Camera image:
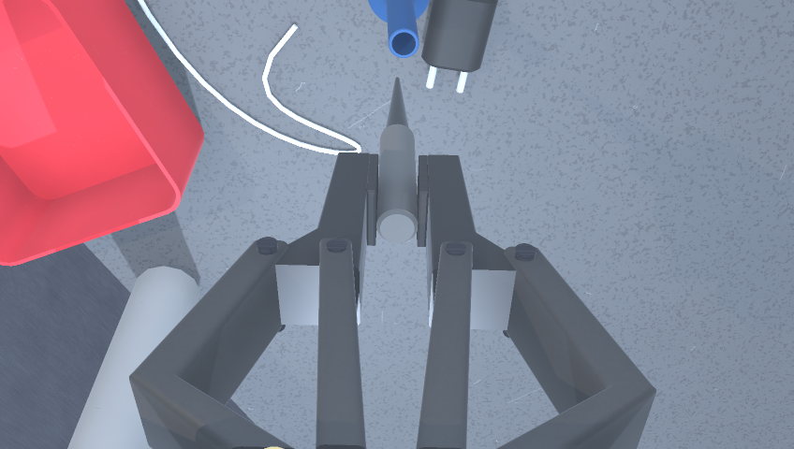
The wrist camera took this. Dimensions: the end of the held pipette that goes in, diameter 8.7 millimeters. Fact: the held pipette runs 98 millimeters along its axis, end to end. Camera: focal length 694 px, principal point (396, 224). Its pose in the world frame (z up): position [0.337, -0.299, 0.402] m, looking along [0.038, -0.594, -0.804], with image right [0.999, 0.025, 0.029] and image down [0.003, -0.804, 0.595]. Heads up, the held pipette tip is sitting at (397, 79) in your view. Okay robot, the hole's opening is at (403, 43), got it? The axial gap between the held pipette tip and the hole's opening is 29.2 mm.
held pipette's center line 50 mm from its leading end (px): (397, 142)
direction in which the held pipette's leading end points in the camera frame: [0.00, -0.57, 0.82]
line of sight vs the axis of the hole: 22°
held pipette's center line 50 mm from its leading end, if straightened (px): (402, 146)
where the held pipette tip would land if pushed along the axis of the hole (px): (395, 48)

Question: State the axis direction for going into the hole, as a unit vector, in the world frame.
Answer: [0.00, 0.00, -1.00]

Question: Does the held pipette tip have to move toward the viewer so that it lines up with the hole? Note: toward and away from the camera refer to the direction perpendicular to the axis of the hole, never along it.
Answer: yes

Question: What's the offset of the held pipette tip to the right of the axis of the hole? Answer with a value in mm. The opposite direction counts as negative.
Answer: -3.6

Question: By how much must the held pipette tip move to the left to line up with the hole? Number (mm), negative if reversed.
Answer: -3.6

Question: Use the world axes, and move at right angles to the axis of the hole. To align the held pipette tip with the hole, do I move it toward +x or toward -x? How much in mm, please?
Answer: +x, 3.4 mm

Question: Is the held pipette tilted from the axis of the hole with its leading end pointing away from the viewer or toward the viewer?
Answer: away

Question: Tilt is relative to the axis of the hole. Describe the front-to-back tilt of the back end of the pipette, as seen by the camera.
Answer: Leaning toward the camera

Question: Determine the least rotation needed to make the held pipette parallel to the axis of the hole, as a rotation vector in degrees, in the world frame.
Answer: [2, 2, 0]

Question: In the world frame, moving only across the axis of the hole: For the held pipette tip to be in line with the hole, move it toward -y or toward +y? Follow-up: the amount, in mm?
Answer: +y, 2.2 mm

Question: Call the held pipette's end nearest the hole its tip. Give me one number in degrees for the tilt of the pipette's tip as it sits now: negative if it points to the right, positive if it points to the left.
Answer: -2°

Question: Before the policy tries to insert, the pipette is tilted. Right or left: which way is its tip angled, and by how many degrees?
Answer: Right, 2 degrees
